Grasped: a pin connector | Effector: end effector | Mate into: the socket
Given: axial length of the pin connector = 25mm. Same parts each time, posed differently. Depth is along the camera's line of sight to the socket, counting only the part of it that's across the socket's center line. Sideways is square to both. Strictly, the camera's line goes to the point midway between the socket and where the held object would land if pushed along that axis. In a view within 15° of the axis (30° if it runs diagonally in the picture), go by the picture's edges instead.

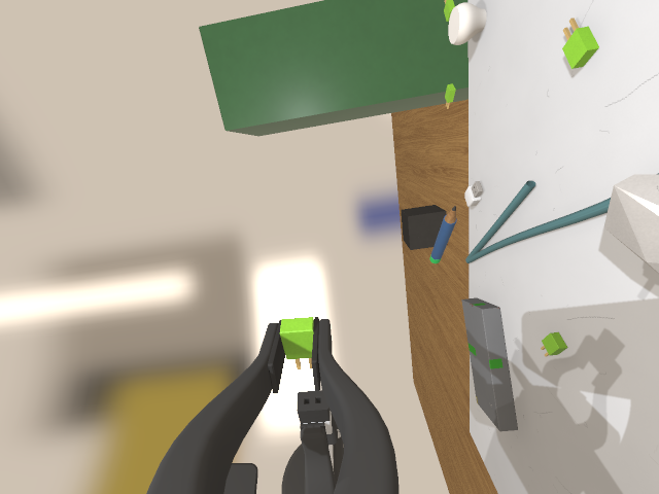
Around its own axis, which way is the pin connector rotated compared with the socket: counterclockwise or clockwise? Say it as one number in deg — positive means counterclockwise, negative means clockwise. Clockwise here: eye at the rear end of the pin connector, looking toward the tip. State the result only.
0

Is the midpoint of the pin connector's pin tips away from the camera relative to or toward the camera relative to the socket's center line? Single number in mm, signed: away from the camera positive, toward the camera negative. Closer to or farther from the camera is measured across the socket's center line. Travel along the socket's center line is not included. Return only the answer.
0
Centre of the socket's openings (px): [312, 400]

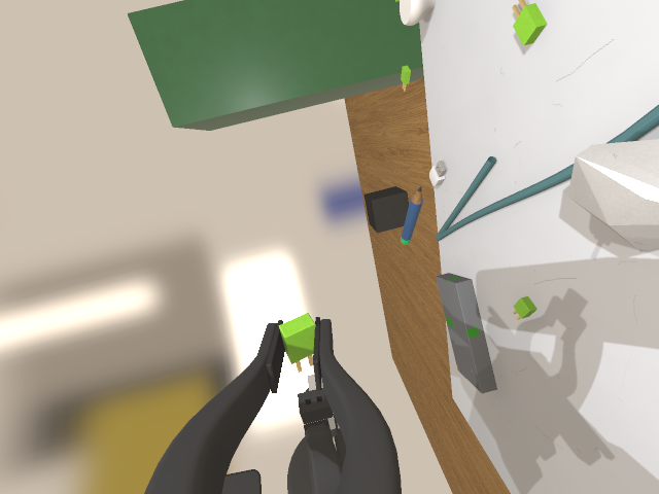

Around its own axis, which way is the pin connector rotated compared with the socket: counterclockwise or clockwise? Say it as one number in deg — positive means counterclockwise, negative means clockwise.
17

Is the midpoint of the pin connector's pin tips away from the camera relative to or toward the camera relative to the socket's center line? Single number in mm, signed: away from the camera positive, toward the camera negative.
2
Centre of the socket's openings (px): [313, 399]

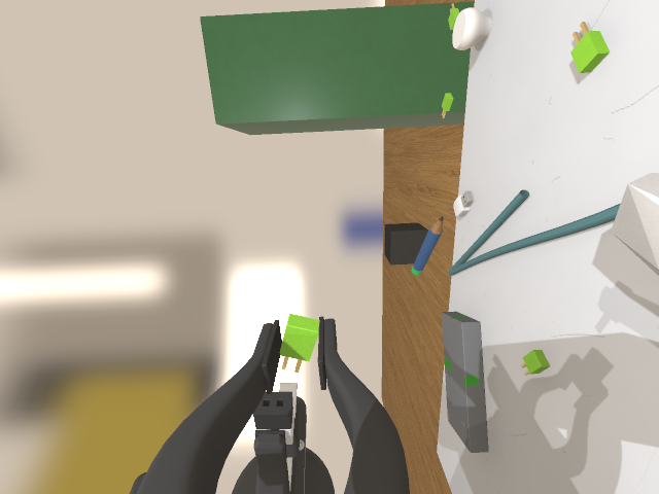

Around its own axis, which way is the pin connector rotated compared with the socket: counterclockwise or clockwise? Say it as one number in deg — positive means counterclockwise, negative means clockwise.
-5

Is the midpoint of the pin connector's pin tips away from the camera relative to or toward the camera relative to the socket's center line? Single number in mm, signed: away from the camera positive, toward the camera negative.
8
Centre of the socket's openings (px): [273, 402]

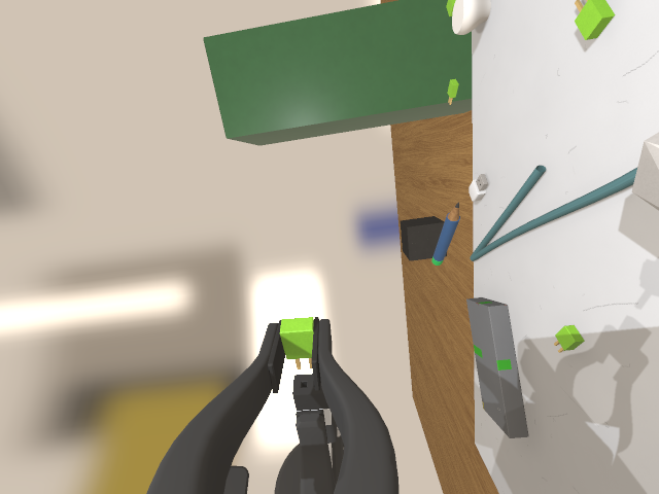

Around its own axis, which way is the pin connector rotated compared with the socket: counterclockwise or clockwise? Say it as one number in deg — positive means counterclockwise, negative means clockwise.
0

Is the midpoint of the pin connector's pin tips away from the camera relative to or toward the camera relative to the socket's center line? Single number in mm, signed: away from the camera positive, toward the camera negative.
3
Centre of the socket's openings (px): [310, 383]

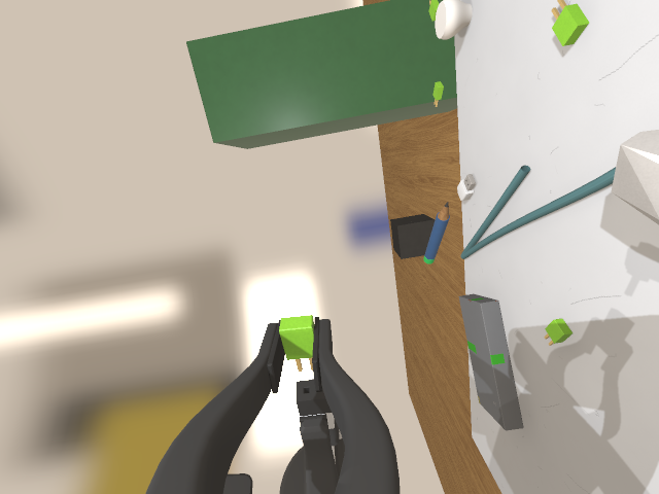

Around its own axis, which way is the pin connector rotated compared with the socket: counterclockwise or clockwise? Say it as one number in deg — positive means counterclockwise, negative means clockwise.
-3

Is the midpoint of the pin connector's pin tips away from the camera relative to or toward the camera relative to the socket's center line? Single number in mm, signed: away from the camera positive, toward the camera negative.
2
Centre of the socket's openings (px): [312, 389]

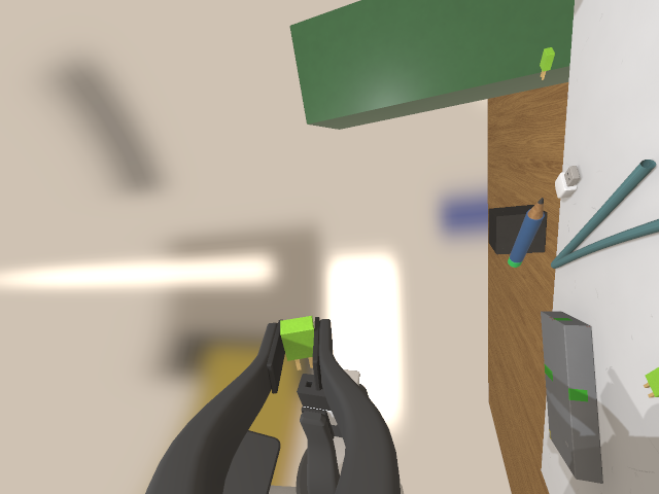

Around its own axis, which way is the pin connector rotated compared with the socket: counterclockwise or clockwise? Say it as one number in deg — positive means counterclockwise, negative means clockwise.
21

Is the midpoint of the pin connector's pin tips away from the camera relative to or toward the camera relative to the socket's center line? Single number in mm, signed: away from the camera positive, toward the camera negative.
1
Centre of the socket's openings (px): [314, 384]

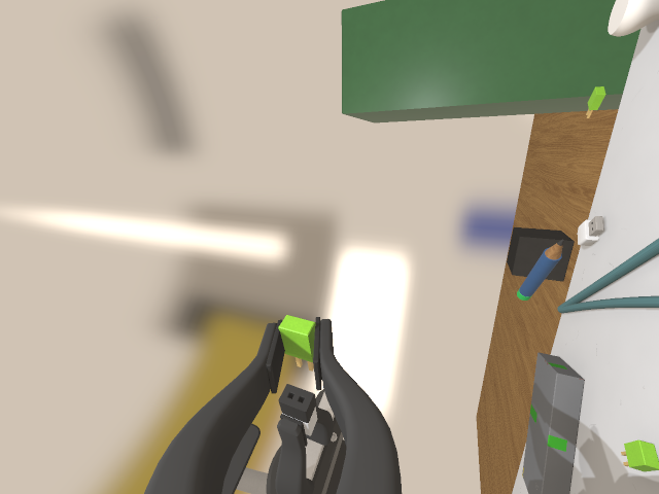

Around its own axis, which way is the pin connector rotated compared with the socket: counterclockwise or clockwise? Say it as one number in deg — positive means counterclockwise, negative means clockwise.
0

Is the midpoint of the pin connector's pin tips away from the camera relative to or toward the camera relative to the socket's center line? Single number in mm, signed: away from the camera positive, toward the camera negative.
-2
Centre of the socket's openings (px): [296, 397]
